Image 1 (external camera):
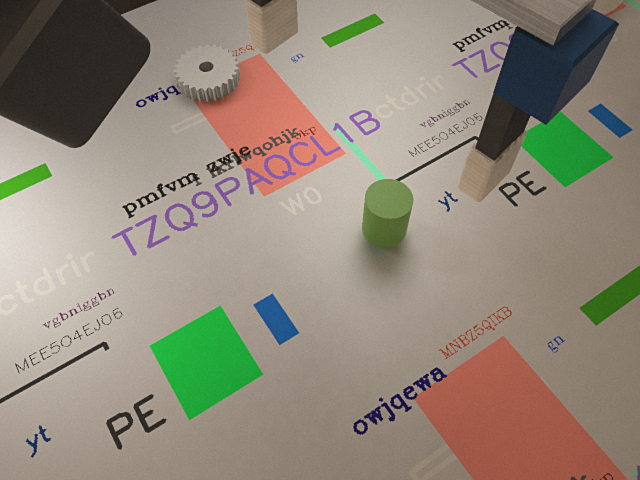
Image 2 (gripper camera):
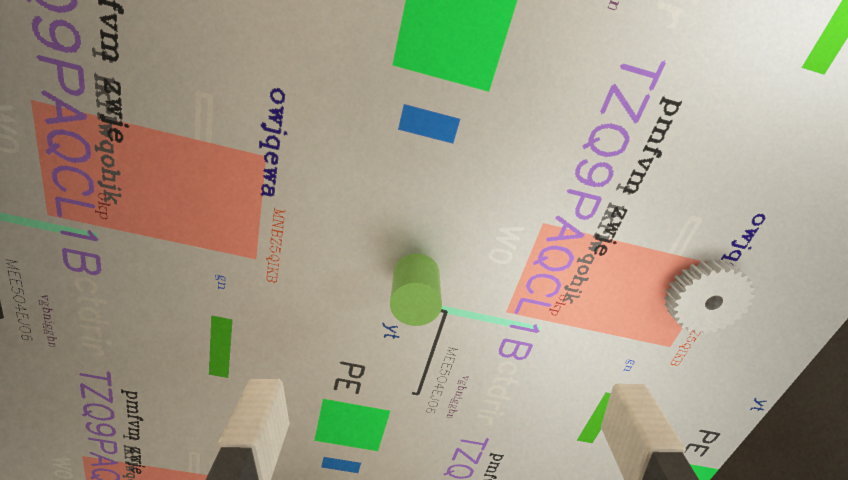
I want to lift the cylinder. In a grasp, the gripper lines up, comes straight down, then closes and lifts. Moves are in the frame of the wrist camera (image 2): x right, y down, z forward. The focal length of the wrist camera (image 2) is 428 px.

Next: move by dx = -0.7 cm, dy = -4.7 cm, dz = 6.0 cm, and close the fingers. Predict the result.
The fingers miss it, and close on air.

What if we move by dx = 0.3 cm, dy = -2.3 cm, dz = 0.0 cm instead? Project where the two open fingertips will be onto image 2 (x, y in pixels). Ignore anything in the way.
[295, 326] and [614, 331]

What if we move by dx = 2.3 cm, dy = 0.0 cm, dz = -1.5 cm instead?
[353, 423] and [712, 427]

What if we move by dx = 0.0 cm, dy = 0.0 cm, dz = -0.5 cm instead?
[281, 408] and [612, 412]
